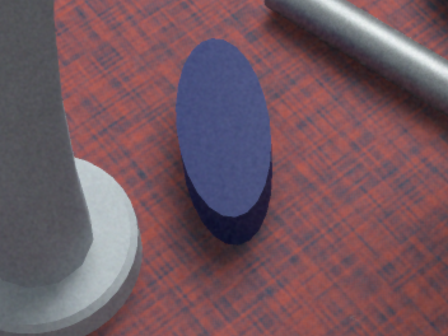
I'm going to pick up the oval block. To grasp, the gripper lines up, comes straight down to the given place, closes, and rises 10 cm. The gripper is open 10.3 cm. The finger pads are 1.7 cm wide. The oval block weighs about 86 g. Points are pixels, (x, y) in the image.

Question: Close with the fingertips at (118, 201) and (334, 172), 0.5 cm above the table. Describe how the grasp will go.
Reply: It's held firmly, and lifts cleanly.
